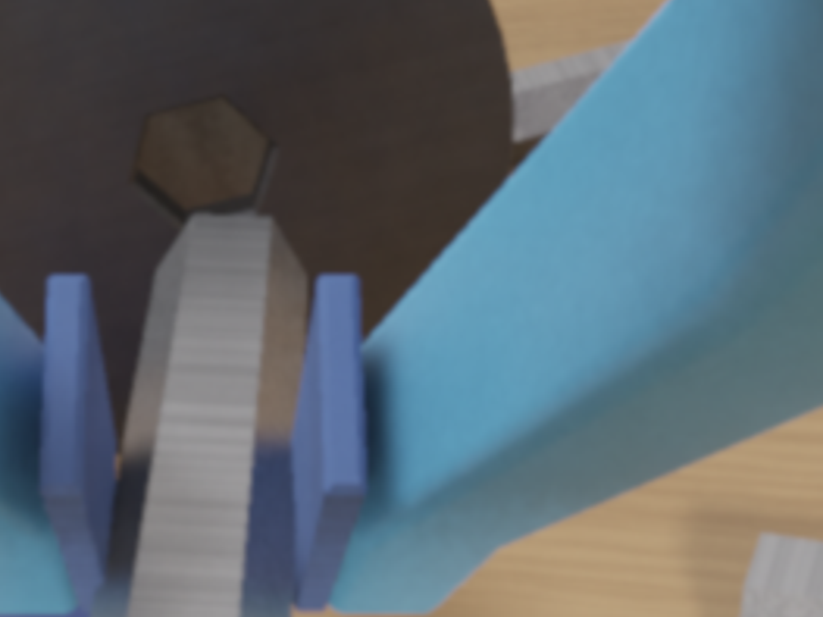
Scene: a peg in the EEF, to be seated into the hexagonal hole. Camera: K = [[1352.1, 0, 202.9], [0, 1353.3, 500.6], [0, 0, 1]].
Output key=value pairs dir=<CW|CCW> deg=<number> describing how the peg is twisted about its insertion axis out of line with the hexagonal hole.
dir=CW deg=15
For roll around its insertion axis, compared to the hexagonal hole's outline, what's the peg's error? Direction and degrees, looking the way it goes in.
Clockwise 15°
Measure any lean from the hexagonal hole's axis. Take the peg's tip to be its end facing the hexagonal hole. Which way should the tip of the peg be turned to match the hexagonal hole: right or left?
Left
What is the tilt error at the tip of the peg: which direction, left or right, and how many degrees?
Right, 5°
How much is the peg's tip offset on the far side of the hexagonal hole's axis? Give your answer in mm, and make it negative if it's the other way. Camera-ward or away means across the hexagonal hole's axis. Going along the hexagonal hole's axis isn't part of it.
-3
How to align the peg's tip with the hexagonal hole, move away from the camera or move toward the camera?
Away
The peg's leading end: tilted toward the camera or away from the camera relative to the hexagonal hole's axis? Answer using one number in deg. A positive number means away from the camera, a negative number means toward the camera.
-1
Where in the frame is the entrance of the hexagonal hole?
x=203, y=166
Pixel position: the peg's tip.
x=231, y=273
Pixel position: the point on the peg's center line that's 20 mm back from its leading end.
x=216, y=403
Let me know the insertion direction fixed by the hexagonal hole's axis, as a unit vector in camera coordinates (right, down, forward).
[-0.01, -0.66, 0.75]
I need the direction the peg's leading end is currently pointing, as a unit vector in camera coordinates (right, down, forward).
[0.08, -0.67, 0.74]
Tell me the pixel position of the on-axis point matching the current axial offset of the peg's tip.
x=205, y=297
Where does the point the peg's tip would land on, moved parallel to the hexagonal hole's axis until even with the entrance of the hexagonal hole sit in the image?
x=225, y=144
